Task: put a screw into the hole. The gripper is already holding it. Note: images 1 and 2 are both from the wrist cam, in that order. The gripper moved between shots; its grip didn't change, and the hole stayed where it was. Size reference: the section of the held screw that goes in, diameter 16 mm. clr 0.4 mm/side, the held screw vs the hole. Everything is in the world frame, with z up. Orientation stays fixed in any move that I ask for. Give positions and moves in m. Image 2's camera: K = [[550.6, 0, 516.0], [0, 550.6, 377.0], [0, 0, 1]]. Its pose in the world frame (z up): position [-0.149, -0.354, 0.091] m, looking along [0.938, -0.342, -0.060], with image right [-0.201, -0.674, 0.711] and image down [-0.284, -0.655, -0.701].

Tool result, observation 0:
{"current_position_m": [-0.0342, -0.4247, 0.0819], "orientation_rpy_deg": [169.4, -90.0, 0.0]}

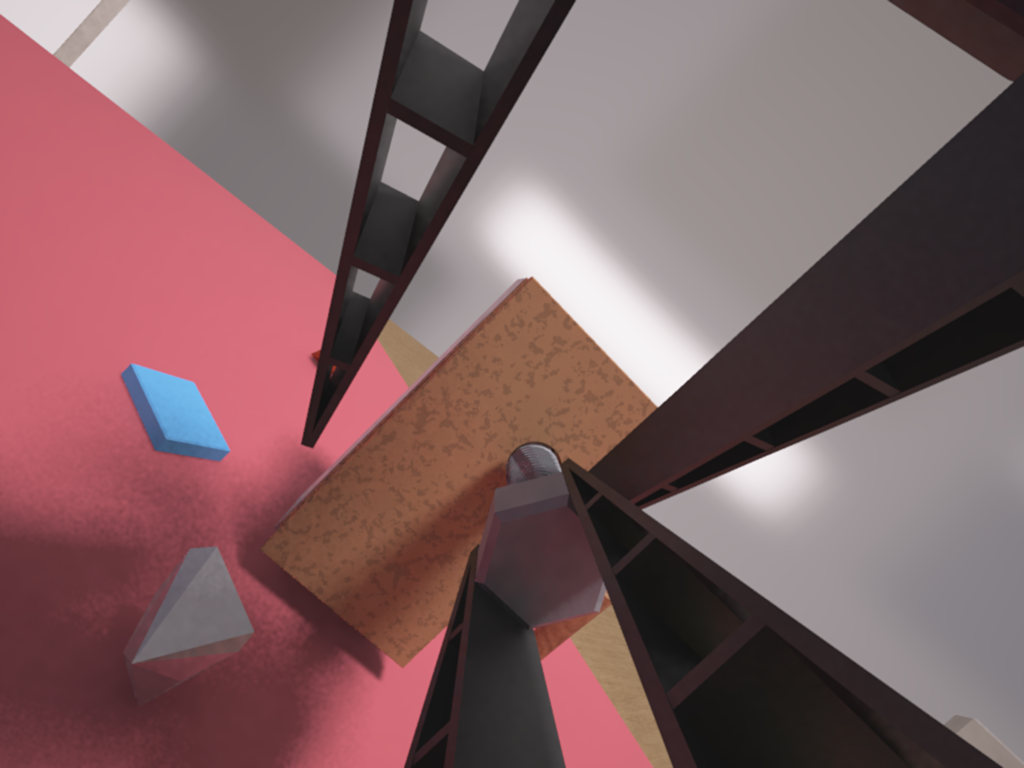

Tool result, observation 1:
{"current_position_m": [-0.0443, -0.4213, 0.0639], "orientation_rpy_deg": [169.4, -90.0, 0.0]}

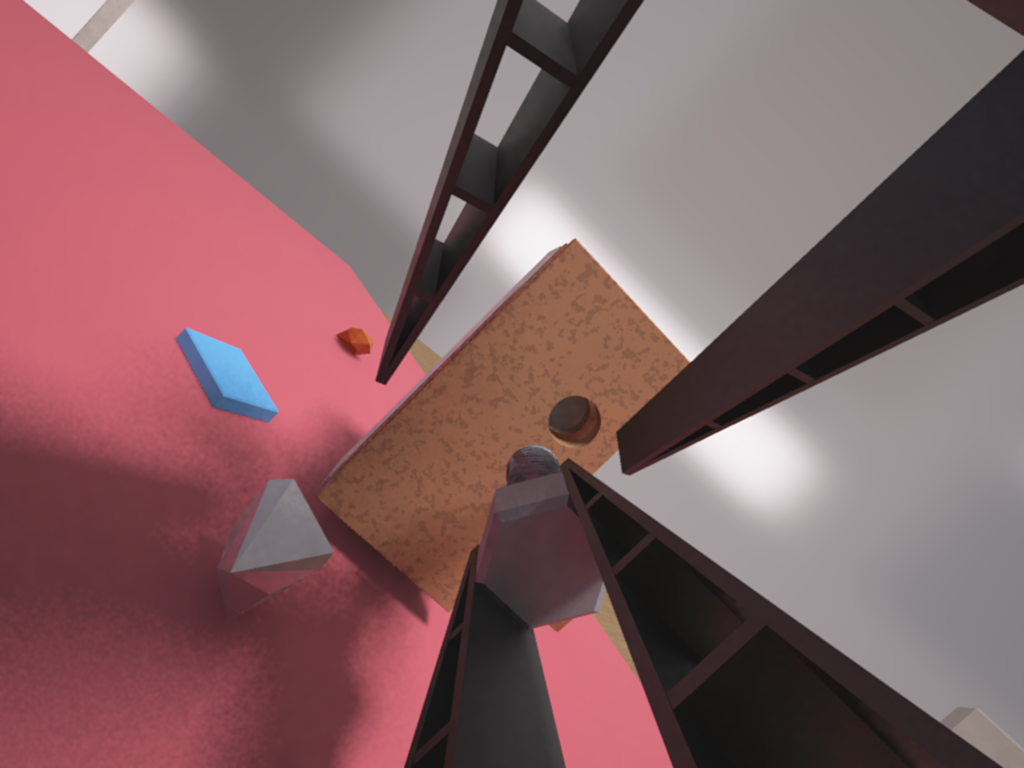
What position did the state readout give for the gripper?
[-0.0443, -0.4213, 0.0639]
